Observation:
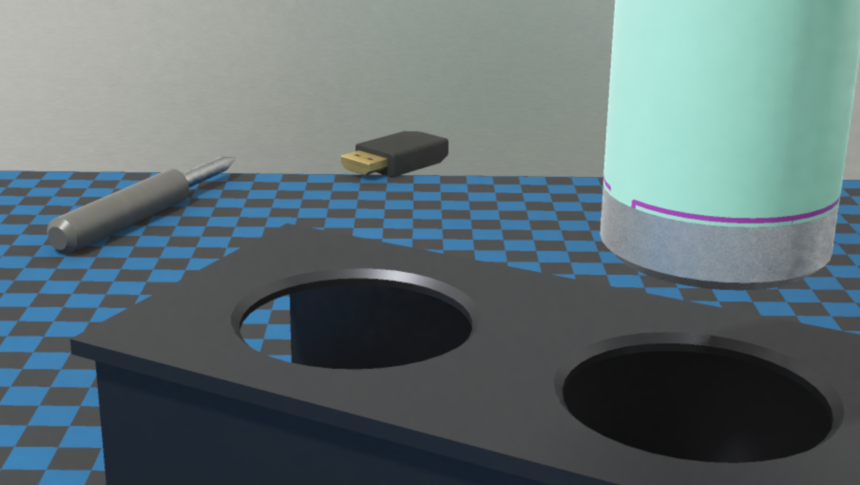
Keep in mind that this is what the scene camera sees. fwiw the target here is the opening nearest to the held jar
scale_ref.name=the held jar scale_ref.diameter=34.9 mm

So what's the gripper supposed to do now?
It's lined up and straight, so slide it straight in.

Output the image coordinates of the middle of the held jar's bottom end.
[712, 252]

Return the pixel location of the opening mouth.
[695, 390]

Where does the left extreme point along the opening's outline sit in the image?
[564, 375]

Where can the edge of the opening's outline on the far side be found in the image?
[701, 337]

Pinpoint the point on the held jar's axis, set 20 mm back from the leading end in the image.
[725, 127]

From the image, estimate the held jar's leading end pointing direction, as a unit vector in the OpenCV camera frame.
[-0.01, 0.93, 0.36]

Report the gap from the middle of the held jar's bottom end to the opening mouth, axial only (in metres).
0.0235

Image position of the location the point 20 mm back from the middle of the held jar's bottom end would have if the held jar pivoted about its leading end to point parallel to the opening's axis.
[725, 127]

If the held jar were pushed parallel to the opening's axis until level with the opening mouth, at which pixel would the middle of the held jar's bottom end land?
[699, 387]

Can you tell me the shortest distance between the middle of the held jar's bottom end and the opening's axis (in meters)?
0.0013
